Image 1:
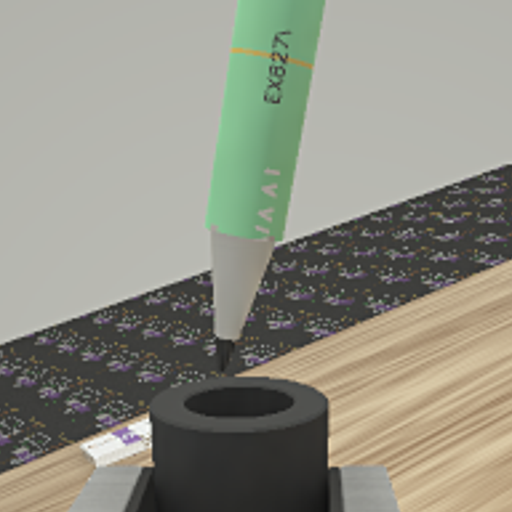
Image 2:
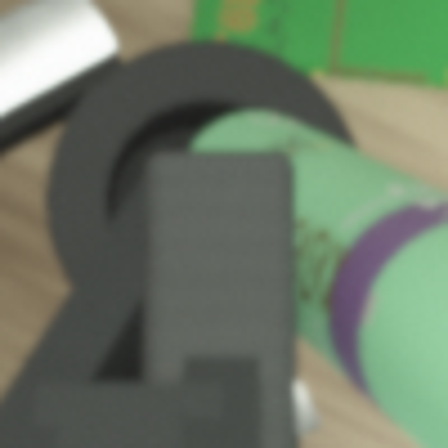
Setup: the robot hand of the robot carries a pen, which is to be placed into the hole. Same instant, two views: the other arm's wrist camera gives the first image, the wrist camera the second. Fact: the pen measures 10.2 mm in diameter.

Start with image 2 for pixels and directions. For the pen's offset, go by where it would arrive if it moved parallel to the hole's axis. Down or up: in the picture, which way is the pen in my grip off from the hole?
up

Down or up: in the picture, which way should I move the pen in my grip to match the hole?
down

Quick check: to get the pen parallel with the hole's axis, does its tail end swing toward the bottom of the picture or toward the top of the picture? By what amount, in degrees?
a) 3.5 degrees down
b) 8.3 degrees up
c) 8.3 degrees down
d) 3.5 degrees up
b

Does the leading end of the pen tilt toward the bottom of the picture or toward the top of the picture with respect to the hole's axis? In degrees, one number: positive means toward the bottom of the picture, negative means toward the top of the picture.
-8.3

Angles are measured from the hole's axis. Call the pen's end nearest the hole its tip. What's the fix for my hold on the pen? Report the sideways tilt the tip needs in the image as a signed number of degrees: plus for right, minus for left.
7.2°

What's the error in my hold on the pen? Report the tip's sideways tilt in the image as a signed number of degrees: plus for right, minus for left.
-7.2°
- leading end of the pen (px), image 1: (221, 370)
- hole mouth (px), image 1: (239, 400)
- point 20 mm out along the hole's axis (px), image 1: (235, 249)
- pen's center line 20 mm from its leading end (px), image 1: (245, 220)
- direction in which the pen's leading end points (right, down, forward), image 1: [-0.19, 0.92, 0.33]
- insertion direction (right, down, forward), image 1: [0.00, 0.93, 0.38]
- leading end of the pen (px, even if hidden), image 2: (210, 159)
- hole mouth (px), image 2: (206, 200)
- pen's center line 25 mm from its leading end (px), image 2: (274, 202)
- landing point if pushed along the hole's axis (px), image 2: (208, 161)
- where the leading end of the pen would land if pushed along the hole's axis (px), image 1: (222, 396)
